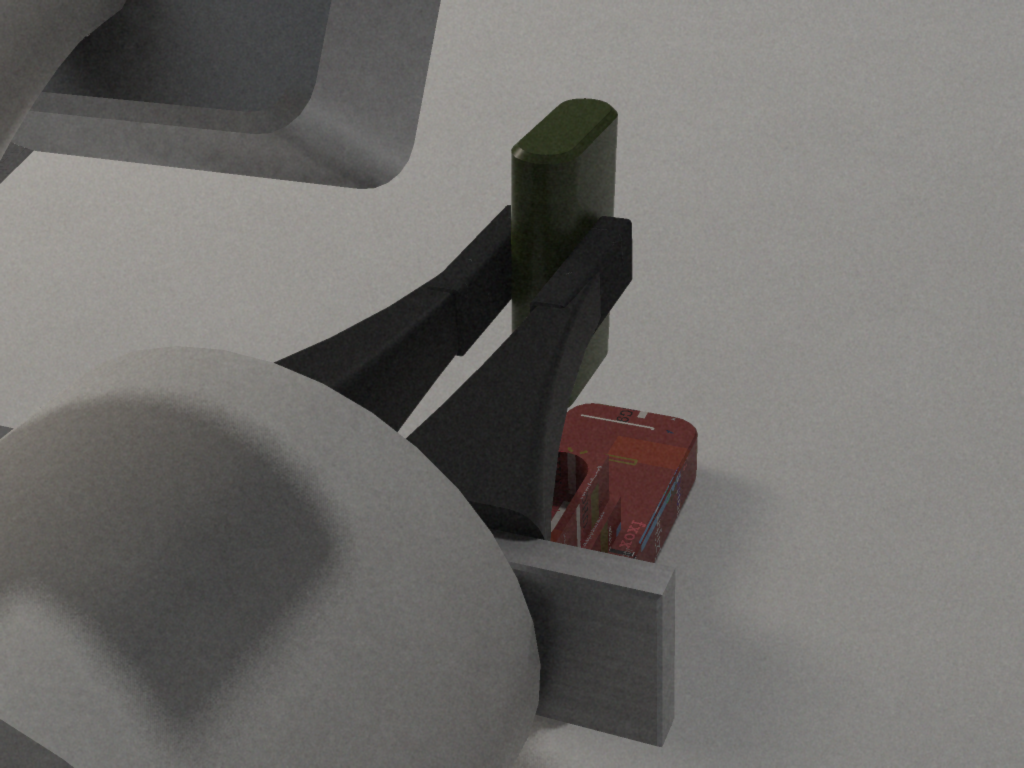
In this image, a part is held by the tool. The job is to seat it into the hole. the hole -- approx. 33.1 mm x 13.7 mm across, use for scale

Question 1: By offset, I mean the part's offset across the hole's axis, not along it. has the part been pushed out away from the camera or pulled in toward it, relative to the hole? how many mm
pushed out away from the camera, 1.3 mm
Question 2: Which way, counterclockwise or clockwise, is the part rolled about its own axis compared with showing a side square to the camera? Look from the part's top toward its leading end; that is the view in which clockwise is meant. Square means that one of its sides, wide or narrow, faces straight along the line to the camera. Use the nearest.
clockwise
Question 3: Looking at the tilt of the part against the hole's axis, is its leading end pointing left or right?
left
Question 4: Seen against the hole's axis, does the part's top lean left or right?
right
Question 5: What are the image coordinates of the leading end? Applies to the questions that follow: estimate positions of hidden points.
(561, 378)
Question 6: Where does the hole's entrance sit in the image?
(539, 495)
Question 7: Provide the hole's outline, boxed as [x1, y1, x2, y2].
[488, 451, 588, 543]
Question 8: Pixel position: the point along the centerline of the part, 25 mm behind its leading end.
(563, 264)
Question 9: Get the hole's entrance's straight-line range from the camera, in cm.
28.1 cm
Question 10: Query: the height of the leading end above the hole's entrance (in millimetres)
27.6
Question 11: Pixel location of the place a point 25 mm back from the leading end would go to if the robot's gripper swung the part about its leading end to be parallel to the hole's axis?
(557, 264)
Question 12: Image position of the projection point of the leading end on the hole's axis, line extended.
(534, 382)
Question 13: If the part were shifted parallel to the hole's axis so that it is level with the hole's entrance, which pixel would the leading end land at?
(564, 490)
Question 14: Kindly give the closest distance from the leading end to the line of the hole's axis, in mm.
5.4
